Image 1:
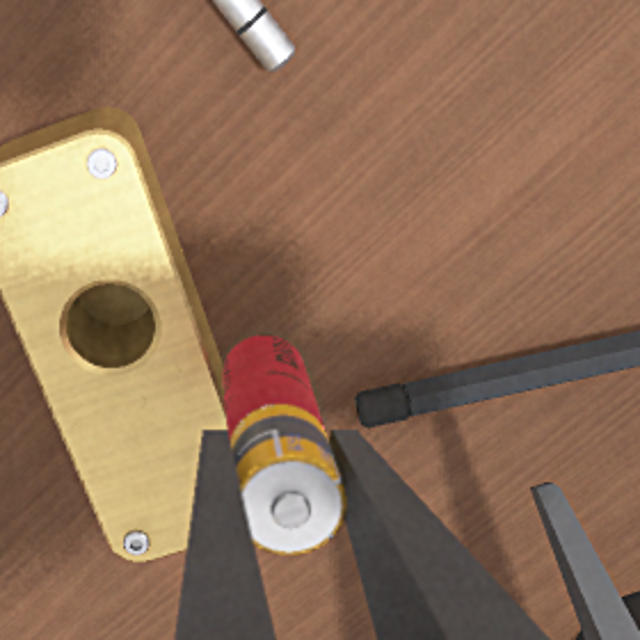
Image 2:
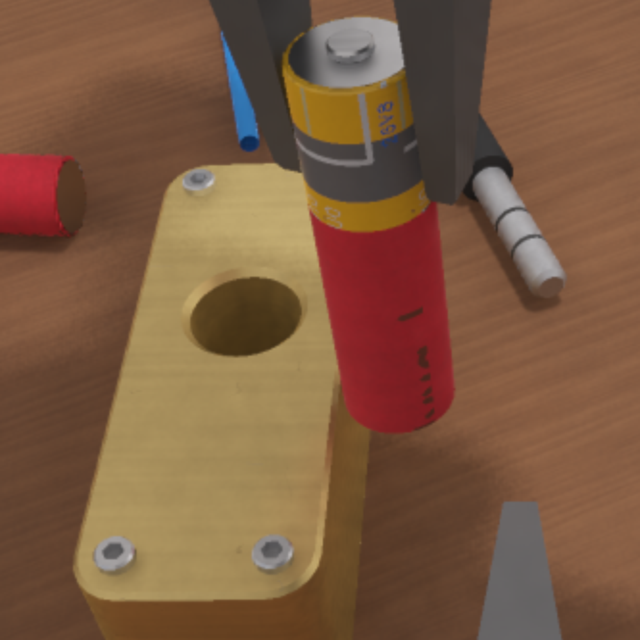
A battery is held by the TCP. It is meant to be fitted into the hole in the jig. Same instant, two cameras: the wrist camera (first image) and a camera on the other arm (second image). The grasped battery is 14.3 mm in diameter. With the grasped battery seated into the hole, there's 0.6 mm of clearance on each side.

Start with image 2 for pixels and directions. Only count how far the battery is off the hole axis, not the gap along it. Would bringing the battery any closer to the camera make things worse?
Yes
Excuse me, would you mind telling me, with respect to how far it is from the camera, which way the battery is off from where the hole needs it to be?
Too near the camera
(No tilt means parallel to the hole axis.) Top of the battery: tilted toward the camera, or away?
Away
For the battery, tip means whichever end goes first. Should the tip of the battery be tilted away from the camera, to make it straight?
Yes
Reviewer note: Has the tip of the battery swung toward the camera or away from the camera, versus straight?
The tip has swung 2° toward the camera.
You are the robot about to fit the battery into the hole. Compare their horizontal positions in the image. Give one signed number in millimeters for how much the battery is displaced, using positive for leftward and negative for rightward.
-18.2 mm
